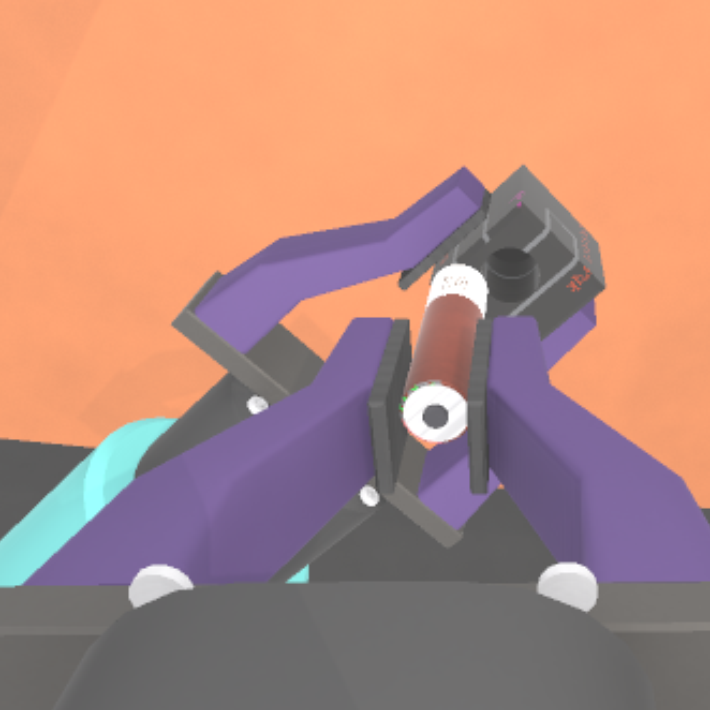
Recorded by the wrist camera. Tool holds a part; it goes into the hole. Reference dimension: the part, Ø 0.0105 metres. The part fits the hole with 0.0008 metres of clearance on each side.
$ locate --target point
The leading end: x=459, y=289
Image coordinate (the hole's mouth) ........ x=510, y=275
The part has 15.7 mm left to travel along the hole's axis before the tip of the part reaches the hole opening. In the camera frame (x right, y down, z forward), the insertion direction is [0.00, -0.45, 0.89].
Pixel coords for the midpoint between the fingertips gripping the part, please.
x=446, y=359
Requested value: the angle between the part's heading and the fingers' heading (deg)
0.0
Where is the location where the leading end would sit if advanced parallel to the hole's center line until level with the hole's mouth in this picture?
x=465, y=258
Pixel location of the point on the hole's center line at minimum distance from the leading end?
x=508, y=308
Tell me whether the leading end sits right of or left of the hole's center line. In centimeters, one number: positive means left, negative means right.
0.95
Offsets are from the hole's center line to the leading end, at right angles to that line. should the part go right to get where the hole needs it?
yes
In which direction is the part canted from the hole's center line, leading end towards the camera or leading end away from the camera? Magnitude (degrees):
0.0 degrees
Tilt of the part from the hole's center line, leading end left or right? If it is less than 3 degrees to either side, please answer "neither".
neither
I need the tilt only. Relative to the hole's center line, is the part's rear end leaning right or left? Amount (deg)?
0.0 degrees
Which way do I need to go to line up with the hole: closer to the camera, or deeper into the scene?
Deeper into the scene.
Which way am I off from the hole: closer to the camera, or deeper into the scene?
Closer to the camera.
